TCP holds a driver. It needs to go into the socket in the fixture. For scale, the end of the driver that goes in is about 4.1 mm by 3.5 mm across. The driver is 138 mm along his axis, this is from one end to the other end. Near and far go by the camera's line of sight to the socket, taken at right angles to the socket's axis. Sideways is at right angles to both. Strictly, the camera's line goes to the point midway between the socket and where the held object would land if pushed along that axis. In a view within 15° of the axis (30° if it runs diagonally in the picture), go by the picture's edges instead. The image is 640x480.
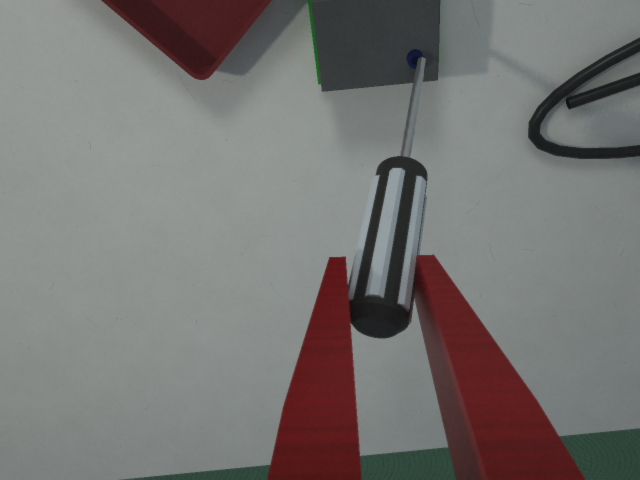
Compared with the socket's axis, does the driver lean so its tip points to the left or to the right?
right
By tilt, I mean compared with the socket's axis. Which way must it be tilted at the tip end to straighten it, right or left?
left
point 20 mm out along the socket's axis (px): (420, 74)
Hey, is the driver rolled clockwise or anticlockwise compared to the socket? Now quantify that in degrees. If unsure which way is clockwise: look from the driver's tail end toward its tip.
Can't tell exactly from this view: probably between 9 degrees clockwise and 19 degrees anticlockwise. I'd look again from closer, or from another side.
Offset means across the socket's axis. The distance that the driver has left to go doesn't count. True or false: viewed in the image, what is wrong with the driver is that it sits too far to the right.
True
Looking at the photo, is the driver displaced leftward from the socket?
No
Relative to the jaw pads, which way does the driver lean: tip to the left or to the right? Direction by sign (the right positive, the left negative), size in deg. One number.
+13
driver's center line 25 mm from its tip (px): (416, 93)
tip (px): (421, 60)
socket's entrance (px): (415, 60)
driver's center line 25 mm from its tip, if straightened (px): (428, 78)
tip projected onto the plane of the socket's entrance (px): (420, 57)
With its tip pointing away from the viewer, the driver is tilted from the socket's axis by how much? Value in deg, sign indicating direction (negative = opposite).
-10
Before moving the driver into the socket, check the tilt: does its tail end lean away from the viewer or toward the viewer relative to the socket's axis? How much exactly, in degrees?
10 degrees away
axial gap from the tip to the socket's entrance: 4 mm
